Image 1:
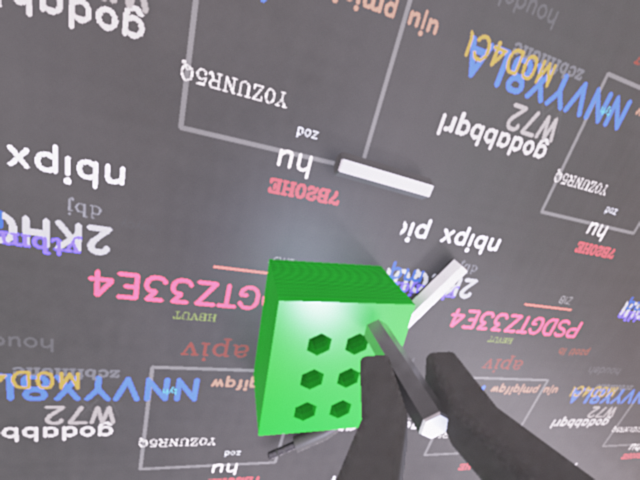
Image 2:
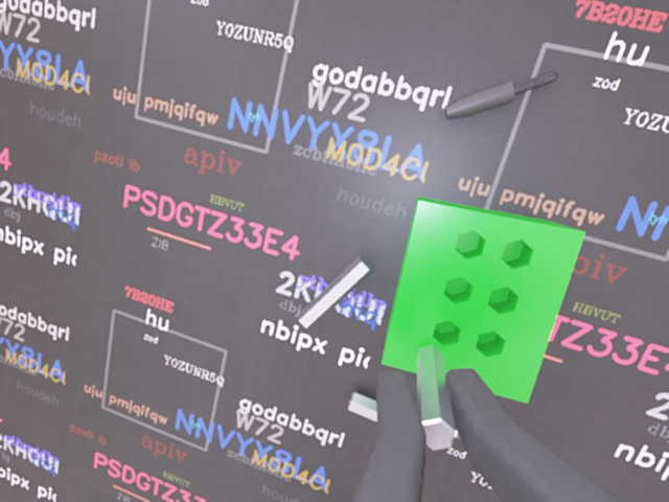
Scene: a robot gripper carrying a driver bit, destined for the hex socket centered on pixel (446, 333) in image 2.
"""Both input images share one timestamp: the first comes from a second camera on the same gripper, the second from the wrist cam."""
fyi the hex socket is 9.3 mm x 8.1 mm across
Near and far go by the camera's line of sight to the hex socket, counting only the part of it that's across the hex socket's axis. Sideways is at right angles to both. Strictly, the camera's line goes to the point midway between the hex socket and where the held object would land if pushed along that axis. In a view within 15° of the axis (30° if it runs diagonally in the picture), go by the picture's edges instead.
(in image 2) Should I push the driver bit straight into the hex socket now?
No. Shift the driver bit 0.64 cm right and 0.63 cm toward the camera. Then slide it straight in.
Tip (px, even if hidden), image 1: (375,328)
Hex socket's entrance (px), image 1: (357,344)
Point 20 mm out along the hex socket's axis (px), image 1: (379,388)
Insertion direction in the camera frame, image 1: [-0.23, -0.38, 0.90]
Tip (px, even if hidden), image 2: (429,356)
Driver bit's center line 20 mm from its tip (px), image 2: (432,391)
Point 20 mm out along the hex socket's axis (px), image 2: (453,363)
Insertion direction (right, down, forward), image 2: [0.21, -0.19, 0.96]
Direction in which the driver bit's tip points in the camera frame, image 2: [0.21, -0.19, 0.96]
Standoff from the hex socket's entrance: 0.25 cm
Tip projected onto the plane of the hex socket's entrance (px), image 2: (429,353)
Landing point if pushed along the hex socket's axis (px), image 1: (372,324)

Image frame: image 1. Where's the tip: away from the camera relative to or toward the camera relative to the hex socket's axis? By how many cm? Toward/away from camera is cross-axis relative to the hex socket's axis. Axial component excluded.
0.43 cm toward

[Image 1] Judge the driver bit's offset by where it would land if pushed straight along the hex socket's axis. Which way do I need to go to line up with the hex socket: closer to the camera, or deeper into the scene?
Deeper into the scene.
